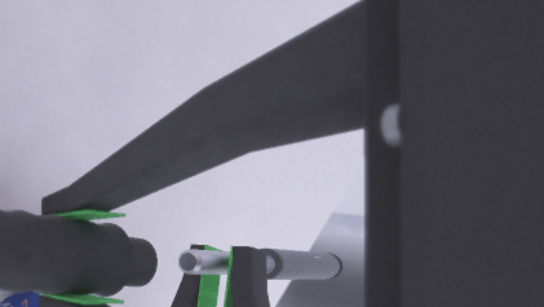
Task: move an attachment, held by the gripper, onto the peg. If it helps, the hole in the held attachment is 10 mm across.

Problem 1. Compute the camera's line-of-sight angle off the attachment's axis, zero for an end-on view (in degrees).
43
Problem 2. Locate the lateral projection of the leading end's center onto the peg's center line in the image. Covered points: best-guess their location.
(155, 260)
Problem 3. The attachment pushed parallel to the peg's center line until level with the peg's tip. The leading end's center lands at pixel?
(170, 263)
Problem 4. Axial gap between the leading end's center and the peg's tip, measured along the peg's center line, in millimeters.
20.9 mm
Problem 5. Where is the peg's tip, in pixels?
(187, 261)
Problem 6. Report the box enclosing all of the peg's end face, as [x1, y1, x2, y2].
[179, 252, 196, 270]
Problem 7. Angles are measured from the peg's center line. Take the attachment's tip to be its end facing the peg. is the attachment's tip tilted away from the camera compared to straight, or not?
no
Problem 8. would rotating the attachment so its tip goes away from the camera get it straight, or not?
yes
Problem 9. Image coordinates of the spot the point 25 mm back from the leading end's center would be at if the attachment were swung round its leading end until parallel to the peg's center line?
(91, 261)
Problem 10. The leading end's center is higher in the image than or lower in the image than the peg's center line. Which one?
Lower
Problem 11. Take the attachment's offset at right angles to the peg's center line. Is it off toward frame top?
No
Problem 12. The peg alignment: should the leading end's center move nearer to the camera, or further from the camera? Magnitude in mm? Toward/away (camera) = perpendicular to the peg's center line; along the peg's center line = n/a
7.1 mm nearer
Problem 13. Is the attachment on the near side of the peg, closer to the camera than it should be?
No
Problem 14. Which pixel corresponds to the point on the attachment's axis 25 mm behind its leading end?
(85, 257)
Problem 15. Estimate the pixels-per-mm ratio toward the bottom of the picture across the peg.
2.6
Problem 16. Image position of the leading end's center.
(138, 262)
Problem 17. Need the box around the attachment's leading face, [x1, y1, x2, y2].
[120, 238, 158, 287]
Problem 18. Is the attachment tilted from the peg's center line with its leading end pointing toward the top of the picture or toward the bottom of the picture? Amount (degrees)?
3 degrees down
